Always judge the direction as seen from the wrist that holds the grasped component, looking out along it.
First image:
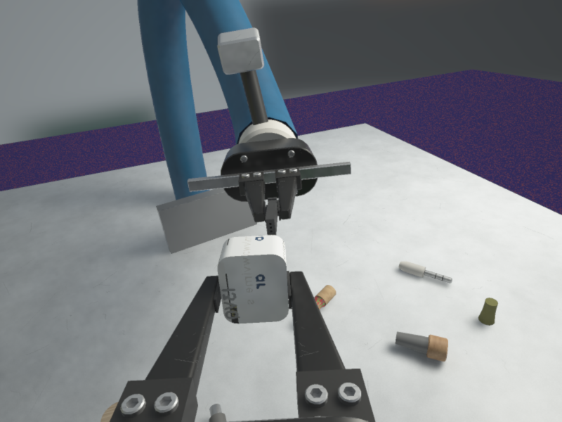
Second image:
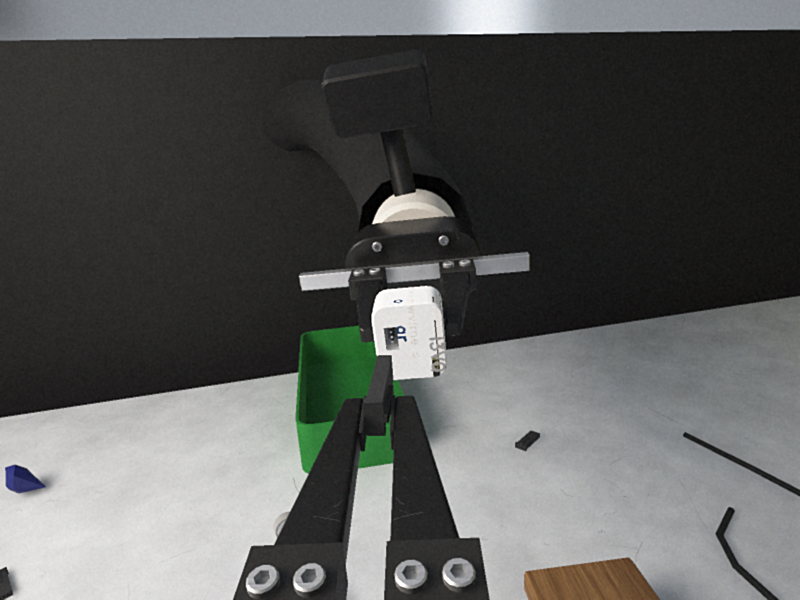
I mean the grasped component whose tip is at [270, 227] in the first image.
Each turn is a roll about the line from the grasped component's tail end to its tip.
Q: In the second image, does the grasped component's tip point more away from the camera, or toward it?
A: Away
